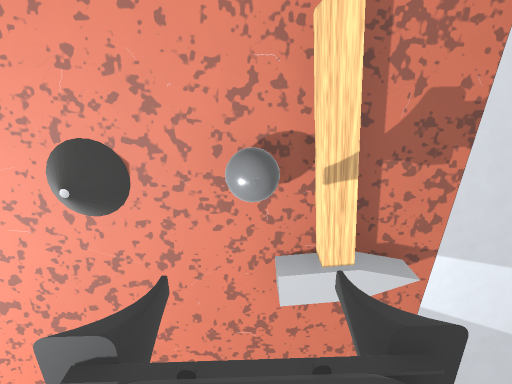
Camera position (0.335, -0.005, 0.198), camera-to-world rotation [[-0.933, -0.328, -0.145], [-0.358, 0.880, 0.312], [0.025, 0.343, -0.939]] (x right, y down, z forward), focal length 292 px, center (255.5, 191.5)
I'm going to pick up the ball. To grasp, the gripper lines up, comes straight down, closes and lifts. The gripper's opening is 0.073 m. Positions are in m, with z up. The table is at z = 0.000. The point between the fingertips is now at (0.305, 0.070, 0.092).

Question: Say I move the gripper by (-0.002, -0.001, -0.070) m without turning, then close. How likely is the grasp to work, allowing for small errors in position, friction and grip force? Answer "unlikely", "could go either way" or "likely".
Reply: unlikely

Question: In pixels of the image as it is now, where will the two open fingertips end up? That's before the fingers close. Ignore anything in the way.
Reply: (198, 216) and (309, 213)

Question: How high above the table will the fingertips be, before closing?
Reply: 0.023 m
